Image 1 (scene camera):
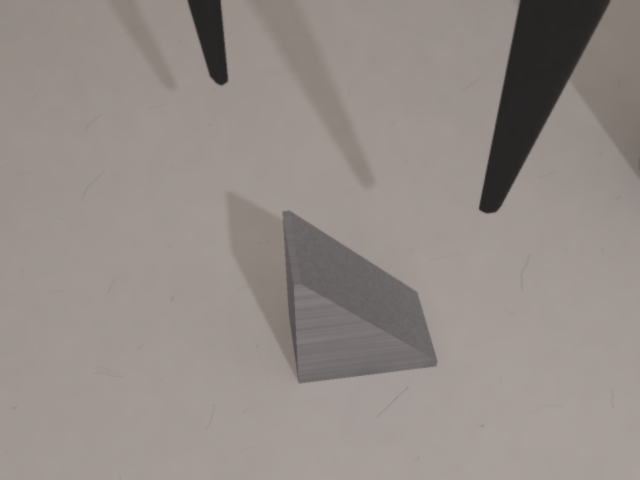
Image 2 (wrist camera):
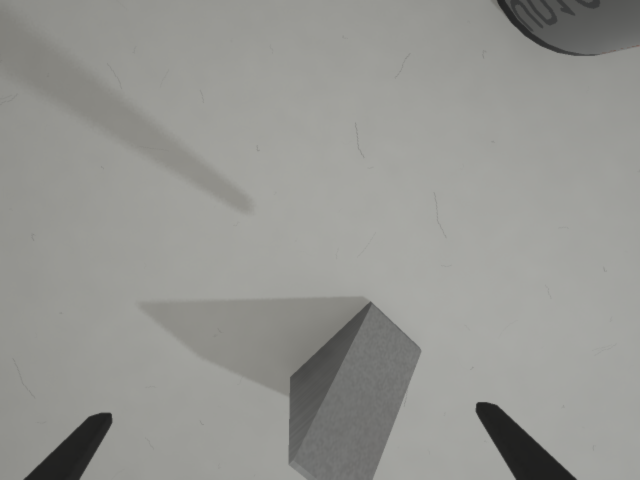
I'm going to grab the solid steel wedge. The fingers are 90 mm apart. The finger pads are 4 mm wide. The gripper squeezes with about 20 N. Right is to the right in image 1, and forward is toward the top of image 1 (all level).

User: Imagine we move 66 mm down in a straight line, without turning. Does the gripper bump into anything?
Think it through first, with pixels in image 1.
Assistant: Path of the gripper's tip: (342, 139) to (339, 285)
Height above the table: 58 mm to -8 mm
After 59 mm, a finger hits the table at (451, 339).
Answer: Yes.
